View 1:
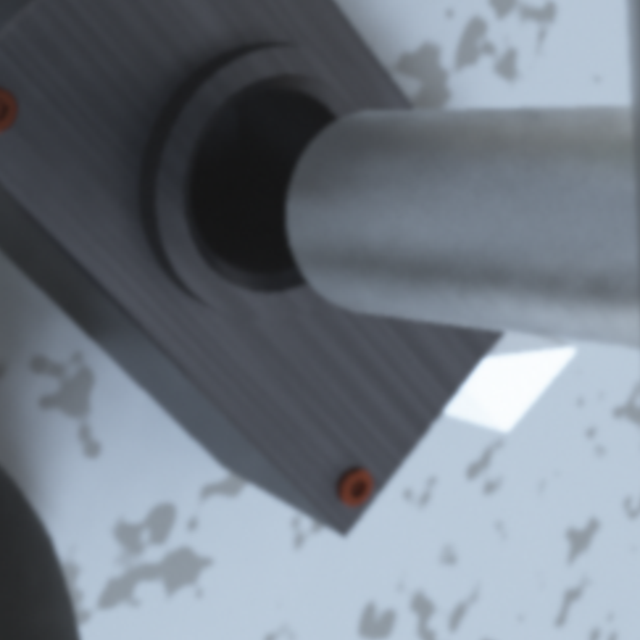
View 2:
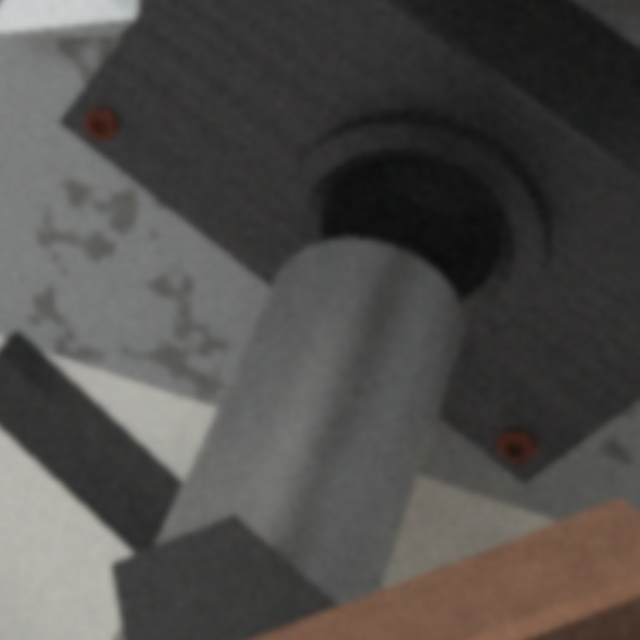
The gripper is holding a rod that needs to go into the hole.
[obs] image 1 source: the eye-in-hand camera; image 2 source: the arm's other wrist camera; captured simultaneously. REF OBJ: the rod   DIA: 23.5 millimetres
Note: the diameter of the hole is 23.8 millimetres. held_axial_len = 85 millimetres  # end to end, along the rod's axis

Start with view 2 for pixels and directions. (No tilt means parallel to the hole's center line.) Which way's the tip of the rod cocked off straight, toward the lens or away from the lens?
Toward
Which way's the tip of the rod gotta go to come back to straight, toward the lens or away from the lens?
Away
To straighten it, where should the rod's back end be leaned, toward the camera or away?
It should be leaned toward the camera.
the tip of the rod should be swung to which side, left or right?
right
